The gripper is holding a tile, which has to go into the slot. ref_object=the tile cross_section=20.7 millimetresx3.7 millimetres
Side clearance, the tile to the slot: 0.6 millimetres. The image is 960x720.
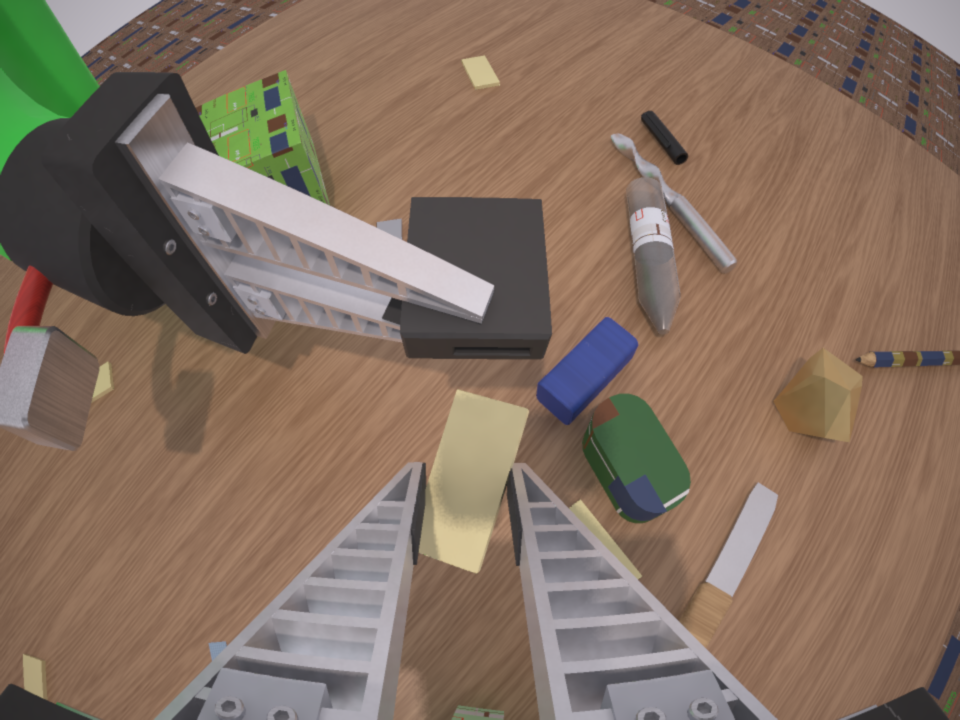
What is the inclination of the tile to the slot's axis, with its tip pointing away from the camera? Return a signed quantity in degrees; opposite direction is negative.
-11
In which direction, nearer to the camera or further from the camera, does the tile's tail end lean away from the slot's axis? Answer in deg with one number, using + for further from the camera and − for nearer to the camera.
+11
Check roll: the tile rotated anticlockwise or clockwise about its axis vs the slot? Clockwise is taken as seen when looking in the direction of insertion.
Anticlockwise
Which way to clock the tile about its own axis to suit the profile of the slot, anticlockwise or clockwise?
Clockwise
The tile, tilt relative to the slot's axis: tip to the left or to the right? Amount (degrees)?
17° right
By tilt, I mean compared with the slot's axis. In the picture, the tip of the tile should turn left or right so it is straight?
left
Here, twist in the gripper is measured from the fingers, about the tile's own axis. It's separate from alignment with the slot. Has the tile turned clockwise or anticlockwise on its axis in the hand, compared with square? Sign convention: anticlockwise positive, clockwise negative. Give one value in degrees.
+14
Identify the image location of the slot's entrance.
(492, 351)
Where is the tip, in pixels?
(493, 399)
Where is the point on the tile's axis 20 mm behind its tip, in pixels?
(471, 469)
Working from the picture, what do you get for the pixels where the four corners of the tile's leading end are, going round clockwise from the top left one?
(457, 389), (528, 408), (529, 410), (460, 391)
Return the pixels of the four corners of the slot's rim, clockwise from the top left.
(454, 347), (531, 348), (529, 355), (454, 354)
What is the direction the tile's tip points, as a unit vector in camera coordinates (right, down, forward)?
[0.29, -0.94, 0.18]
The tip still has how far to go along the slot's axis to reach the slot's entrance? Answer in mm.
14.8 mm
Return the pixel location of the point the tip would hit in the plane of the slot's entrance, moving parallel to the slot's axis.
(492, 351)
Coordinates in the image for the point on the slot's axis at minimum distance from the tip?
(492, 400)
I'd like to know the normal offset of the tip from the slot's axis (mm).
0.3
